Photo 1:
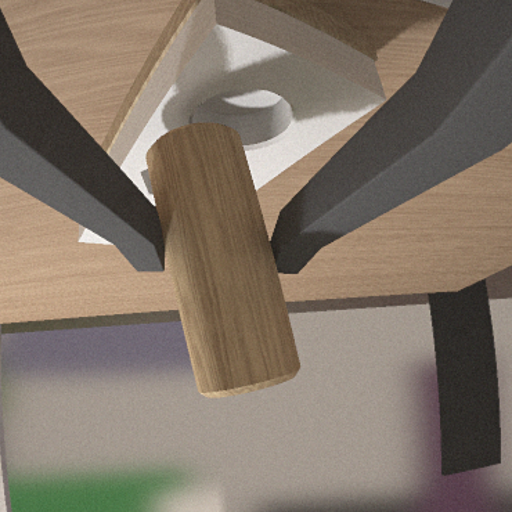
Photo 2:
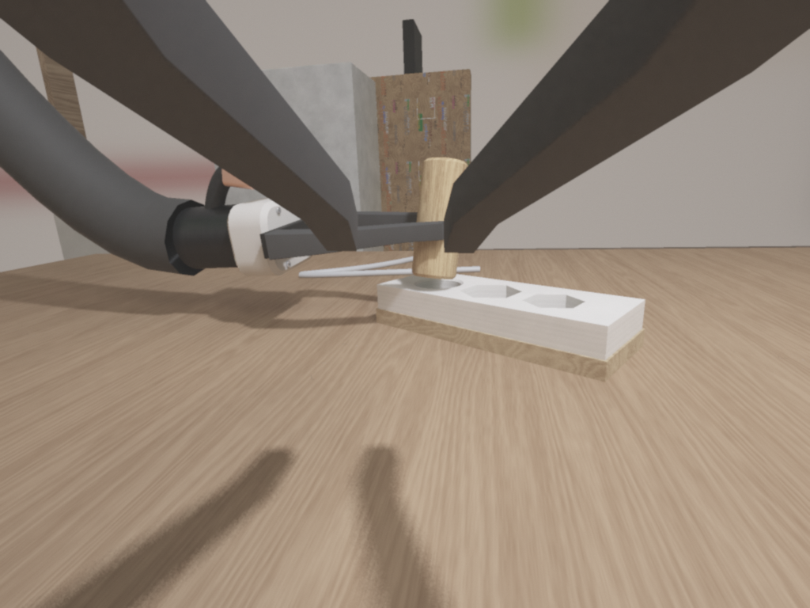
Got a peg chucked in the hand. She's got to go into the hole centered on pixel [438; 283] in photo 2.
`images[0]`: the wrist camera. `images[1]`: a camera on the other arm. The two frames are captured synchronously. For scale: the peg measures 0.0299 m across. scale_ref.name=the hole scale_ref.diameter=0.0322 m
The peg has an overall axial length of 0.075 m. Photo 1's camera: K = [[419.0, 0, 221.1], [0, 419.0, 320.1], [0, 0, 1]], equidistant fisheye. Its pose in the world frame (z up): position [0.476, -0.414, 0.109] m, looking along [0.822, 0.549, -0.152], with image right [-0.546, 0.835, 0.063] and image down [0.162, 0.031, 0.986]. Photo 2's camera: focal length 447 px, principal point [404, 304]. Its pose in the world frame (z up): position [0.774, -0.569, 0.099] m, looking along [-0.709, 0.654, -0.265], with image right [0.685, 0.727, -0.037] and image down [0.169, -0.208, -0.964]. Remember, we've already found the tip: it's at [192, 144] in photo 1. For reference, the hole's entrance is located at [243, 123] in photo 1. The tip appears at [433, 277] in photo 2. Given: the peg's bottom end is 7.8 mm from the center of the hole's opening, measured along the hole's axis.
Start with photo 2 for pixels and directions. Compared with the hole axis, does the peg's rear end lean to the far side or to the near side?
far side
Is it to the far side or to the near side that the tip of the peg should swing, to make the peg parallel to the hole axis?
far side
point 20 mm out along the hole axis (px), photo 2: [438, 255]
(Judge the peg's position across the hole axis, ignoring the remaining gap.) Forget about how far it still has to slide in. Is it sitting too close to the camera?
Yes
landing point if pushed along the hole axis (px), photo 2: [433, 288]
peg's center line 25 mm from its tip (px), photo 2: [437, 239]
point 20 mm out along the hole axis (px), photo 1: [249, 176]
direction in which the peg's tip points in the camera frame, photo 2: [-0.10, 0.99, 0.12]
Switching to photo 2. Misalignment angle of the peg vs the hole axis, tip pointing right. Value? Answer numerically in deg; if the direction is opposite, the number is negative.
-7
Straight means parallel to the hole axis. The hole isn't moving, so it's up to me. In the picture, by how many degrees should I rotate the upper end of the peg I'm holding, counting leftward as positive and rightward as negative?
7°
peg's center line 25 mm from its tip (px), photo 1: [210, 217]
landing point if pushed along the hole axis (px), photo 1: [191, 124]
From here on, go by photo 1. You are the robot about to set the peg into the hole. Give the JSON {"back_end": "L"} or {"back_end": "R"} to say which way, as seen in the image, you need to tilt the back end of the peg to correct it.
{"back_end": "L"}
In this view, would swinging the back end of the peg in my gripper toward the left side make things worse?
No
